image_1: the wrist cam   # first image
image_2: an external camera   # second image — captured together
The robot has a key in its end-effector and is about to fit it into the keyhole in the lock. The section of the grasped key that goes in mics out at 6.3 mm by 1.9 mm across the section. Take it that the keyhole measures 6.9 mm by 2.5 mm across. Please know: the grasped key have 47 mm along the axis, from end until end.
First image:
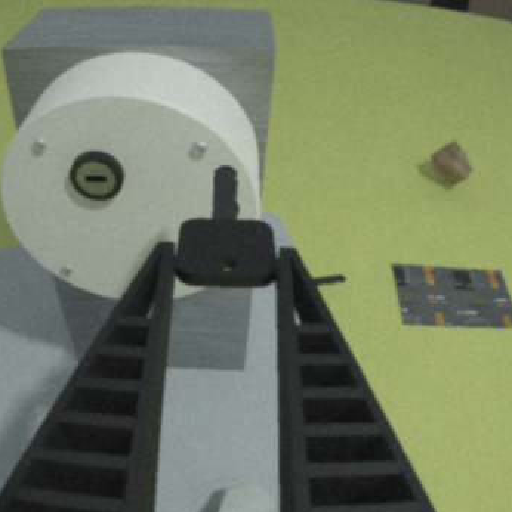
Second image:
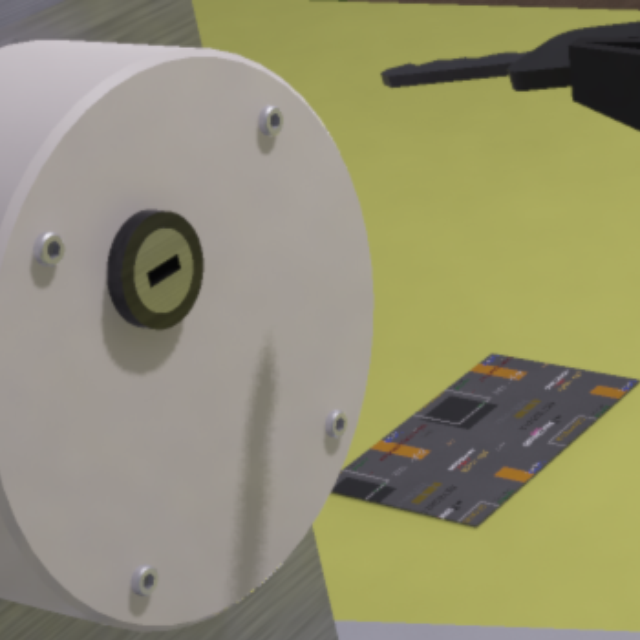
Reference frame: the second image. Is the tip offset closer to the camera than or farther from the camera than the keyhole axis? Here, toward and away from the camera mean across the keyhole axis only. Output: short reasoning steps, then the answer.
The second image: tip at (385, 77), keyhole at (163, 270)
The first image: tip at (225, 168), keyhole at (95, 178)
Let g be the gap along the axis, d the offset away from the second image's camera, and s the offset downward in the second image
s ≈ -31.5 mm
In the second image it looks 29.2 mm out along the axis: 0.75 g + 0.66 d + 0.05 s = 29.2
In the first image it looks 30.5 mm across the axis (right is positive): 1.0 d - 0.04 s = 30.5
Solving: g = 15.3 mm, d = 29.2 mm
=> Farther

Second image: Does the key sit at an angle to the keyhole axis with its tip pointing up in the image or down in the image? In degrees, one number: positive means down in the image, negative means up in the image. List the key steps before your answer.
Tip at (385, 77)
30 mm back along its center line: (551, 59)
If it were straight, that would be at (554, 87)
The difference has a component of 27.9 px up in the image
At about 7.03 px/mm, that's 27.9 / 7.03 = 4.0 mm
Its tail end leans asin(4.0 / 30) = 8° that way, so its tip points down in the image
=> 8

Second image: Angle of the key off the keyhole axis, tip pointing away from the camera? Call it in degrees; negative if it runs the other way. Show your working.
If it were straight, the key would be seen about 55° from end-on
It's seen about 53° from end-on
Its tail end leans 55 - 53 = 2° closer to the camera, so its tip points farther from the camera
=> 2

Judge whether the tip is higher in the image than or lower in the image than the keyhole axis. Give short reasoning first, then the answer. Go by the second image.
Tip at (385, 77), keyhole at (163, 270)
Gap along the axis ≈ 15.2 mm
Pushed straight in, it lands at (305, 71)
Its miss has a component of 211.2 px up in the image
Scale that way ≈ 6.7 px/mm
Offset = 211.2 / 6.7 = 31.5 mm
=> Higher

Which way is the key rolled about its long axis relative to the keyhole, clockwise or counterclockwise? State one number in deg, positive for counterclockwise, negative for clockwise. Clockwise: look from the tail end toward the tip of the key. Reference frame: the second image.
0
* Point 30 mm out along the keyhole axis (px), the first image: (72, 245)
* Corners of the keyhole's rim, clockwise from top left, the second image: (146, 272), (177, 253), (181, 268), (150, 288)
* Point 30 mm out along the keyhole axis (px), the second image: (331, 292)
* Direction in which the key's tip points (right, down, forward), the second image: [-0.86, -0.01, 0.51]
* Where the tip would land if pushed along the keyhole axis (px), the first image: (227, 137)

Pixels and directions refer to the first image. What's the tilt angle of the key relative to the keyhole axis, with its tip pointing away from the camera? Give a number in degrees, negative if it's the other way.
8

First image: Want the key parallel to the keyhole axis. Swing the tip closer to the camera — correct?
Yes
